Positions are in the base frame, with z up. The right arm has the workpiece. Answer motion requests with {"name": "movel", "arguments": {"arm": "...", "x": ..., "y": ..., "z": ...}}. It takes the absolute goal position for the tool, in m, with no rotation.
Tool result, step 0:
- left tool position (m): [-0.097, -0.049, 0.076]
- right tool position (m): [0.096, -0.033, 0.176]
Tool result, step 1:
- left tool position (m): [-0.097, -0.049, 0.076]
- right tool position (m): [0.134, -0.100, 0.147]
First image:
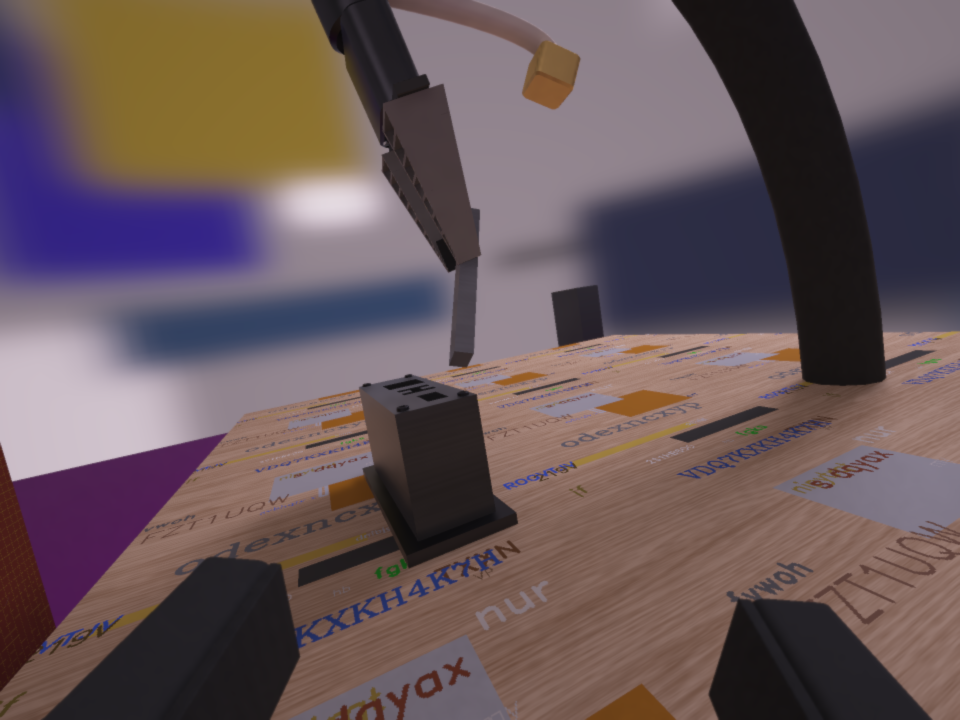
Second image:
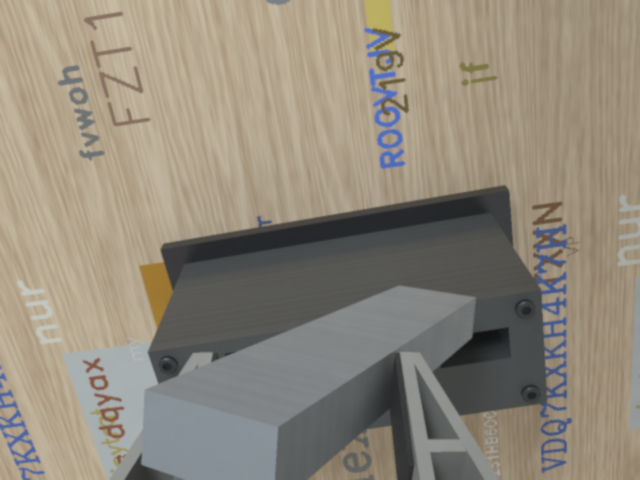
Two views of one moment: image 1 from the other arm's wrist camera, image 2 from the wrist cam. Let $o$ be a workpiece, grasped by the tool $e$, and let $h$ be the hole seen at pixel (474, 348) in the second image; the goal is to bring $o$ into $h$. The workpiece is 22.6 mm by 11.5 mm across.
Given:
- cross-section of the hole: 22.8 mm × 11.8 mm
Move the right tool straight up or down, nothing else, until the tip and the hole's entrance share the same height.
{"name": "movel", "arguments": {"arm": "right", "x": 0.134, "y": -0.100, "z": 0.132}}

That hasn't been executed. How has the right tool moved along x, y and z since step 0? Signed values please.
[0.038, -0.067, -0.029]
